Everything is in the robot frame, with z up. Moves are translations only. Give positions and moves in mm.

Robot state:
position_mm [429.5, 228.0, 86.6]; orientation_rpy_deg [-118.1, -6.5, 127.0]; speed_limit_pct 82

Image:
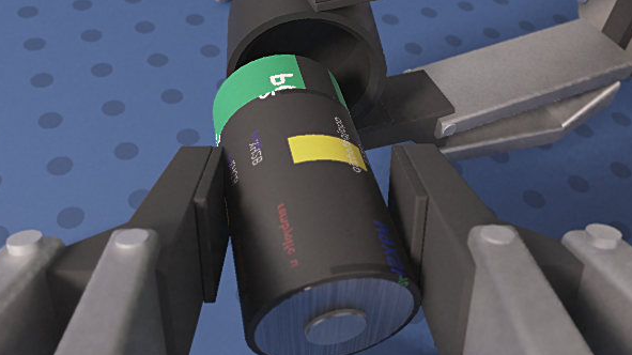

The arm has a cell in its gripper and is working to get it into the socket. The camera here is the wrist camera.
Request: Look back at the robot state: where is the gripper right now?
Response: [429.5, 228.0, 86.6]
